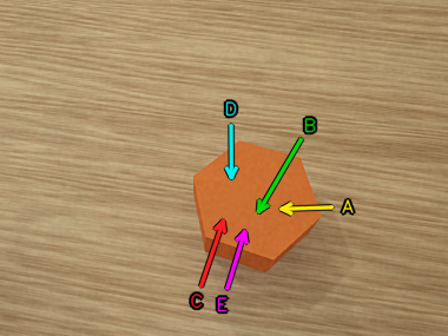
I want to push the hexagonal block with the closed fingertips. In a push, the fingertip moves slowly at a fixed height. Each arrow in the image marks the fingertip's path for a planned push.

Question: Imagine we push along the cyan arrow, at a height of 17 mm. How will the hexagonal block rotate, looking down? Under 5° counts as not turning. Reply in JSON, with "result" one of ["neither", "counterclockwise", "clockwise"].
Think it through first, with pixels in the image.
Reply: The push goes from (231, 125) to (231, 177).
In the image, it goes mostly down.
The center of mass is at (252, 205).
The push's line passes left of the center of mass.
Pushing down, left of the center of mass, turns it counterclockwise.
Answer: {"result": "counterclockwise"}
